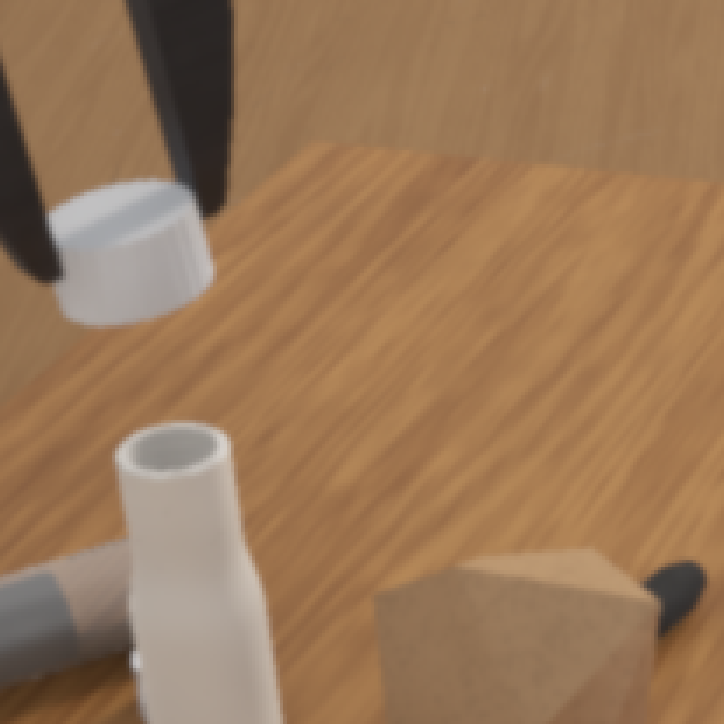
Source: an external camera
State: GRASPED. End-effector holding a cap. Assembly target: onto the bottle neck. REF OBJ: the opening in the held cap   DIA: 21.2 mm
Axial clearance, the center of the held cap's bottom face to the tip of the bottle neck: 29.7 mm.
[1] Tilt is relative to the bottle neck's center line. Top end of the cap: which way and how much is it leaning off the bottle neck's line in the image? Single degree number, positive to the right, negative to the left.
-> -6°
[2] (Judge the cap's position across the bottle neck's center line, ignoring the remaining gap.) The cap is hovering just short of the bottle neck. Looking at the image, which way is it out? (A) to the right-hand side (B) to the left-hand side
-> B
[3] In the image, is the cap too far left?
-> Yes
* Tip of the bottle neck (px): (172, 448)
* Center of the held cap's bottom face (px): (137, 289)
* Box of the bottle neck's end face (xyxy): [115, 422, 228, 476]
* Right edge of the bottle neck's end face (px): (228, 441)
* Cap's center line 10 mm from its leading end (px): (122, 234)
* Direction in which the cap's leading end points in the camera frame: [0.16, 0.80, 0.58]
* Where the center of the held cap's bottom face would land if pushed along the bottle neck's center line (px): (163, 447)
